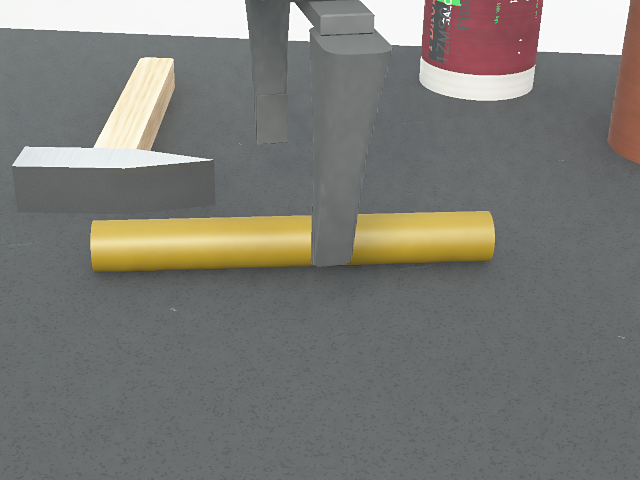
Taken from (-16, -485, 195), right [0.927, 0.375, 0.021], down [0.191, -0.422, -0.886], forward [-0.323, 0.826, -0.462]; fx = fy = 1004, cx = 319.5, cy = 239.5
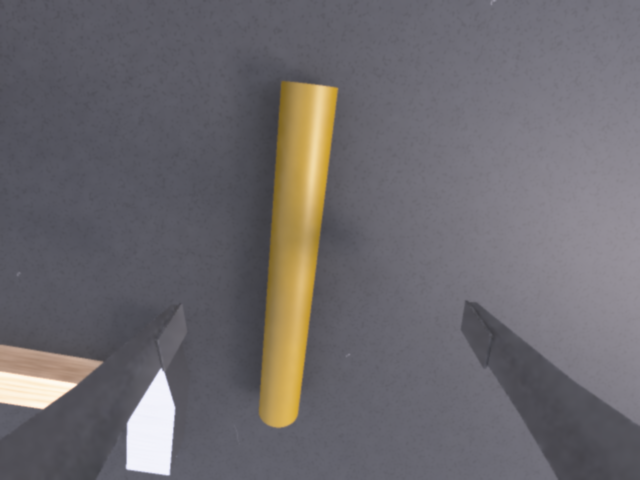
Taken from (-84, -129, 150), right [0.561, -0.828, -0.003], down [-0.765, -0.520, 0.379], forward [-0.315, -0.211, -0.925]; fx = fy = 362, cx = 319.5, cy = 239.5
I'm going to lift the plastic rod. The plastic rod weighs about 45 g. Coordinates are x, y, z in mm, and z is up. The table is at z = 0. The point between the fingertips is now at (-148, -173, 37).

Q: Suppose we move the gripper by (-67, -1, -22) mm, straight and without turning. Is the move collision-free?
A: No.

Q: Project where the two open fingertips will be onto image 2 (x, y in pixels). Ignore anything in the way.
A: (141, 388) and (352, 386)

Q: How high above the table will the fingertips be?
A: 15 mm

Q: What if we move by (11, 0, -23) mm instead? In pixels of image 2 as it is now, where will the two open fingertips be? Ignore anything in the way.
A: (215, 268) and (460, 266)

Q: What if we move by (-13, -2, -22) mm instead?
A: (193, 310) and (427, 308)

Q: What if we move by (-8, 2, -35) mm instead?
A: (199, 284) and (419, 282)

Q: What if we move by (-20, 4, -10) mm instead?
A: (163, 332) and (413, 330)
